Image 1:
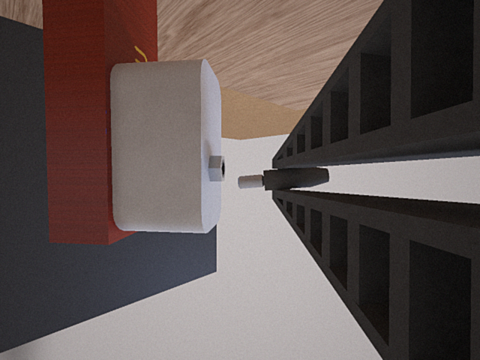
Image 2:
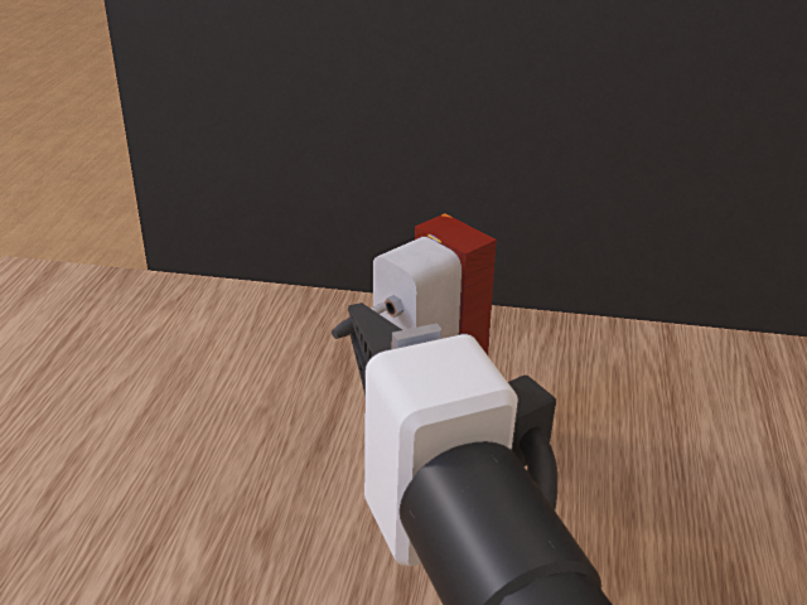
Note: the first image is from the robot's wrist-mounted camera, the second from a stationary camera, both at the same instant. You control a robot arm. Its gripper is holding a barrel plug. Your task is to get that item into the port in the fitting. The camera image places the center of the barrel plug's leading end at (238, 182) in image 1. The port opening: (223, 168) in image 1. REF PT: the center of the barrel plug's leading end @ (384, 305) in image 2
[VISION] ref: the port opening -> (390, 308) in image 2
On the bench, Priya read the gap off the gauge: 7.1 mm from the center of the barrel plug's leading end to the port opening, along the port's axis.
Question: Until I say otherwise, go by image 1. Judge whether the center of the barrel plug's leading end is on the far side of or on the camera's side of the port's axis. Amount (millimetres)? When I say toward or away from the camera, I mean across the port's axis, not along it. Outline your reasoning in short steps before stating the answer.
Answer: Image 1: leading end at (238, 182), port at (223, 168)
Image 2: leading end at (384, 305), port at (390, 308)
Let g be the gap along the axis, d the offset away from image 1's camera, and s the offset downward in image 1
s ≈ 6.1 mm
In image 1 it looks 6.4 mm out along the axis: 0.98 g + 0.19 d - 0.01 s = 6.4
In image 2 it looks -2.6 mm across the axis (down is positive): -0.67 d - 0.74 s = -2.6
Solving: g = 7.1 mm, d = -2.9 mm
Answer: 2.9 mm to the camera's side

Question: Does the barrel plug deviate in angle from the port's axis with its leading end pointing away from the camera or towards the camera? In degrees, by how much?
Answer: 0 deg

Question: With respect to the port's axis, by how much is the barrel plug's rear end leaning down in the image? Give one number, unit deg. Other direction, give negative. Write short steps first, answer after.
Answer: Leading end at (238, 182)
30 mm back along its center line: (310, 176)
If it were straight, that would be at (310, 183)
The difference has a component of 6.5 px up in the image
At about 2.42 px/mm, that's 6.5 / 2.42 = 2.7 mm
Its rear end leans asin(2.7 / 30) = 5° that way, so its leading end points down in the image
Answer: -5
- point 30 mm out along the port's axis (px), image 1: (292, 168)
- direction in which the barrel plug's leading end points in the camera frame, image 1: [-0.99, 0.08, 0.12]
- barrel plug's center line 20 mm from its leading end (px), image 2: (357, 321)
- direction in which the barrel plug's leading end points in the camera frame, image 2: [0.74, -0.43, 0.52]
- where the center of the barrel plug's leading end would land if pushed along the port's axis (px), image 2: (393, 301)
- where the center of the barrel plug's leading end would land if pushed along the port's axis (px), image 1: (222, 182)

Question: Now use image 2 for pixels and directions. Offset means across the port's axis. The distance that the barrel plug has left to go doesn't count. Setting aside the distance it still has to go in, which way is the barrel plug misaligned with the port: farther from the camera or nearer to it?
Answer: Nearer

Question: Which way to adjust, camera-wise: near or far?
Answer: Far.
